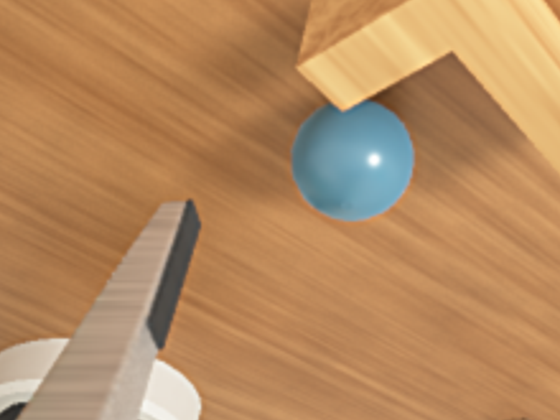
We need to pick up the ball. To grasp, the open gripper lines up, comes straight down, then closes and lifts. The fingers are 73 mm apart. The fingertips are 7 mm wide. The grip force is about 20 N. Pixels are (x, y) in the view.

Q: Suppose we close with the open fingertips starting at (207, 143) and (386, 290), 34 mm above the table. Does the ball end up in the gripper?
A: No
